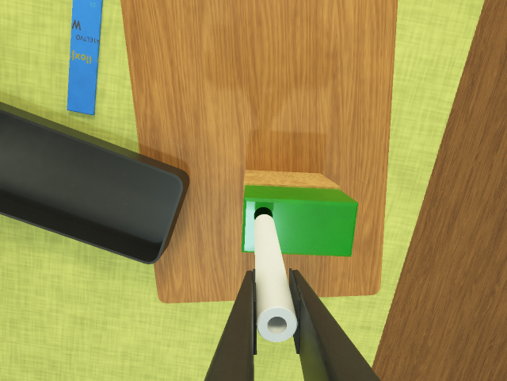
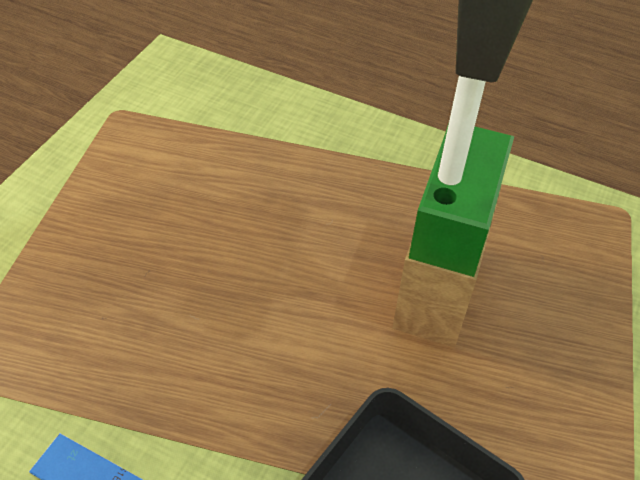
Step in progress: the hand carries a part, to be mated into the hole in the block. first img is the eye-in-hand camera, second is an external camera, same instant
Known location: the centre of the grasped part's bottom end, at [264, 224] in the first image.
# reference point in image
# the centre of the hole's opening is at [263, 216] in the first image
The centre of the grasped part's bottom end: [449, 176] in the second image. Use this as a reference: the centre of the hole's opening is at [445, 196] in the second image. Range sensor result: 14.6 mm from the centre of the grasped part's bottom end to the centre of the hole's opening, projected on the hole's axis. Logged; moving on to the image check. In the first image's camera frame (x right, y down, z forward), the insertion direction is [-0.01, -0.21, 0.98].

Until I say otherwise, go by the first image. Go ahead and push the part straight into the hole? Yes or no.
Yes. It's lined up and straight, so guide it straight in.
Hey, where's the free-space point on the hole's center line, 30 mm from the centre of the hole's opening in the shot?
[265, 233]
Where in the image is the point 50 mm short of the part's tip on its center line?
[269, 263]
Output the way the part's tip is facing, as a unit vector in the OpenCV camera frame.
[0.00, -0.21, 0.98]
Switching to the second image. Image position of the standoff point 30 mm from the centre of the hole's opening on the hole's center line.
[454, 154]
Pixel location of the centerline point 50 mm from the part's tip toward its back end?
[467, 99]
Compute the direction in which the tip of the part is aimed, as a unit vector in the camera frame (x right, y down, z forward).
[-0.03, 0.63, 0.77]
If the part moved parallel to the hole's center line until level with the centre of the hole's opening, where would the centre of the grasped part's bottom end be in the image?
[445, 196]
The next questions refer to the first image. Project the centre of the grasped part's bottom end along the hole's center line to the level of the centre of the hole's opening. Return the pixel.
[263, 216]
